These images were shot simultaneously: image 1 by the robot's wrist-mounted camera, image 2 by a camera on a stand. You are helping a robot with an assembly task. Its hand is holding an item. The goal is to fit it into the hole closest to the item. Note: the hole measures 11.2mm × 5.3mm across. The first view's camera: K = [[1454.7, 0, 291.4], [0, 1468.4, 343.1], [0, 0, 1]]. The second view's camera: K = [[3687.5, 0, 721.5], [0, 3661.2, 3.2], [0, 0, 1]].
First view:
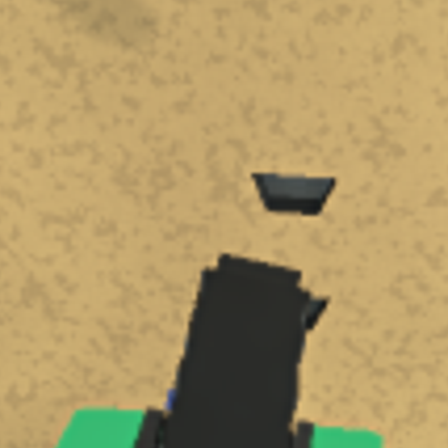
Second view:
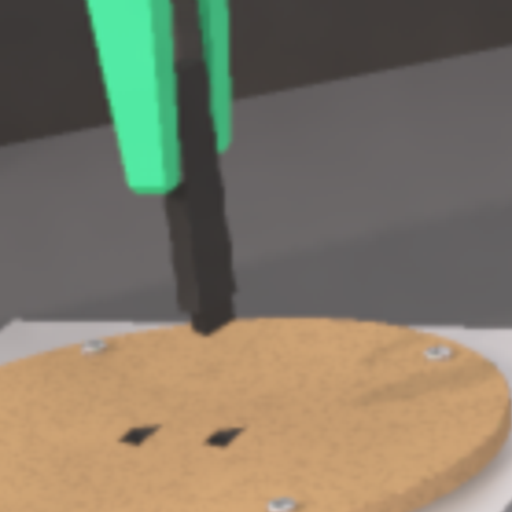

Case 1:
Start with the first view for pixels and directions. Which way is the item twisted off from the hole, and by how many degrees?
Clockwise, 9.8°

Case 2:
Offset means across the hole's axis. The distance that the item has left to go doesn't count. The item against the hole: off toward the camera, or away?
away

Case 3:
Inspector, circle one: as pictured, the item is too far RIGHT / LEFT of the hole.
Left

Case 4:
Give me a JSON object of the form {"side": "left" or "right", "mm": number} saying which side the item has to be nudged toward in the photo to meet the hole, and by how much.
{"side": "right", "mm": 2.3}
